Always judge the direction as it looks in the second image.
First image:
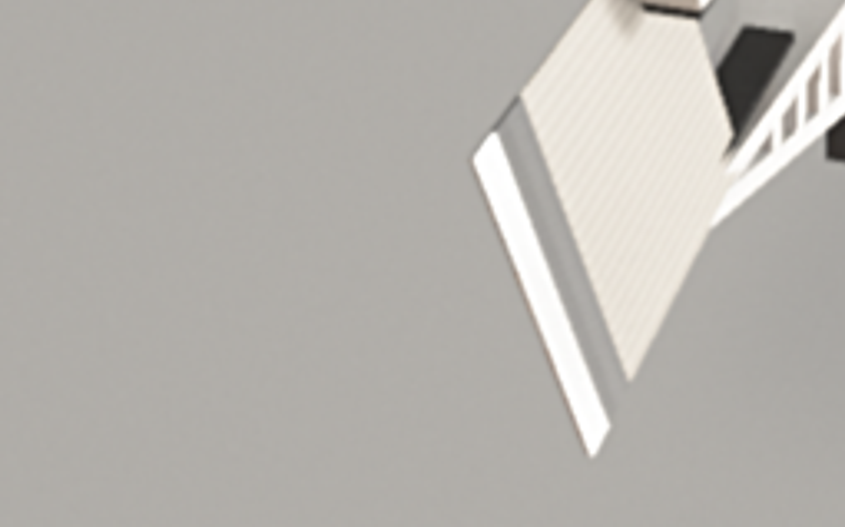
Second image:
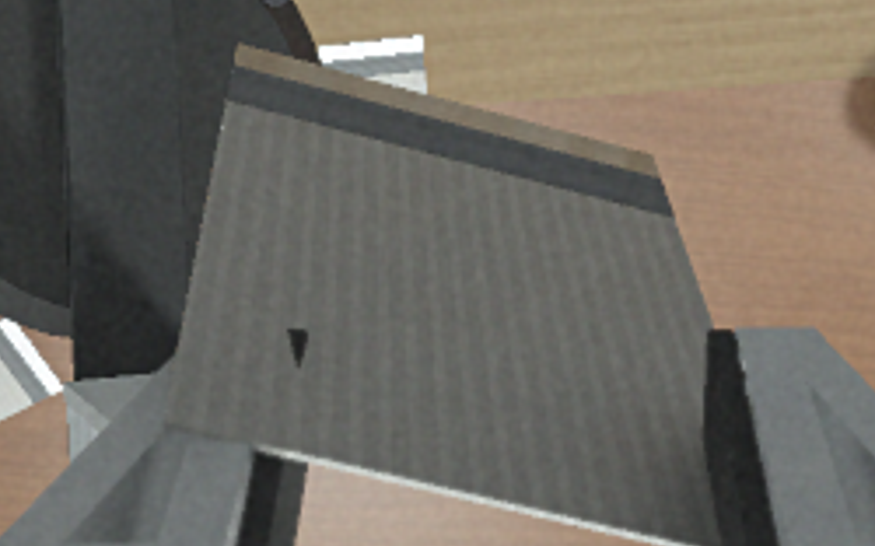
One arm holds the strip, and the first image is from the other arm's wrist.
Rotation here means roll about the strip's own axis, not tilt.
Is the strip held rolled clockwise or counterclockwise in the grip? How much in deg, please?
17° clockwise
